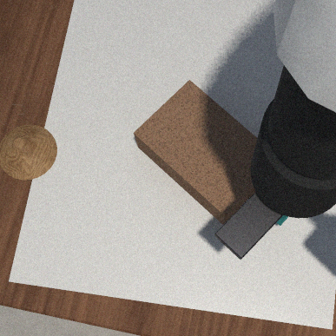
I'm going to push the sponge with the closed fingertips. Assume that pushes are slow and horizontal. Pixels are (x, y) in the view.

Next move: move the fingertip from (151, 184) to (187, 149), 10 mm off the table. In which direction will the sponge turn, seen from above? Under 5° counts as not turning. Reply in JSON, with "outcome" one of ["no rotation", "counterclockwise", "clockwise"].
{"outcome": "clockwise"}
